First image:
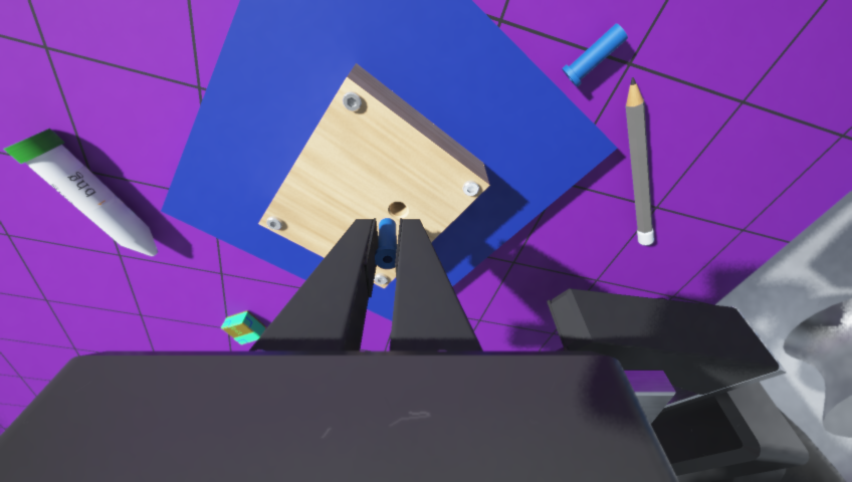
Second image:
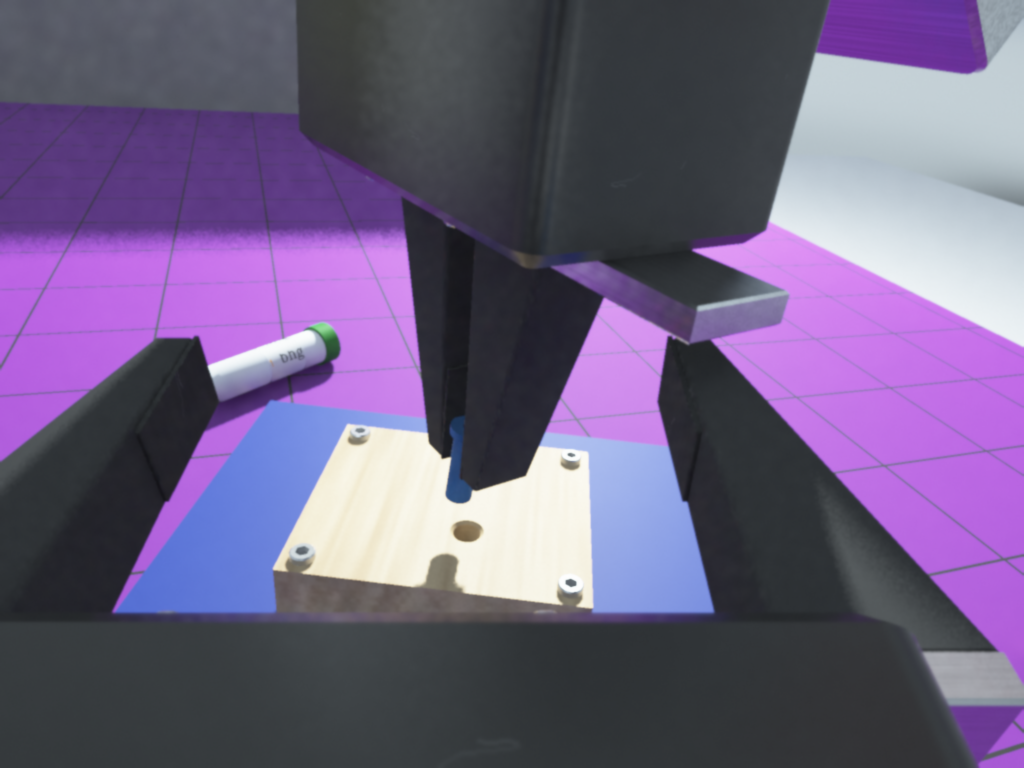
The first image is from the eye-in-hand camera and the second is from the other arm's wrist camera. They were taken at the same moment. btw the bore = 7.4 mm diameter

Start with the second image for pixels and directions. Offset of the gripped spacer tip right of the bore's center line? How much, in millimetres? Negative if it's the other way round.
-3.0
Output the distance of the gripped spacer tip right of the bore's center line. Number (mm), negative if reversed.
-3.0
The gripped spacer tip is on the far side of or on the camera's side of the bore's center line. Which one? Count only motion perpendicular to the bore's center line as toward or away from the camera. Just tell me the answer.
Far side
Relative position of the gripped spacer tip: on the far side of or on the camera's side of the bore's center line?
Far side
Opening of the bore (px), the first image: (398, 210)
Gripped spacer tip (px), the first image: (387, 225)
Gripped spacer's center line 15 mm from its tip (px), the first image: (387, 247)
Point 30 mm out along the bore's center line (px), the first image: (393, 256)
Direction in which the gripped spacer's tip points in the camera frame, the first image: [-0.09, -0.59, 0.80]
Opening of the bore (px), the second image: (467, 531)
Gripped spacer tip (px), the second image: (458, 495)
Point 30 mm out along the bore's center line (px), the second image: (474, 436)
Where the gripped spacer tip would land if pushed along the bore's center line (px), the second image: (456, 523)
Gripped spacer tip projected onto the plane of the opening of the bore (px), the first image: (389, 211)
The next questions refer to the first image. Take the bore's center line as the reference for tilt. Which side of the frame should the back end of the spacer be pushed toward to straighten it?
Left
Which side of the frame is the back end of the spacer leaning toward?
Right
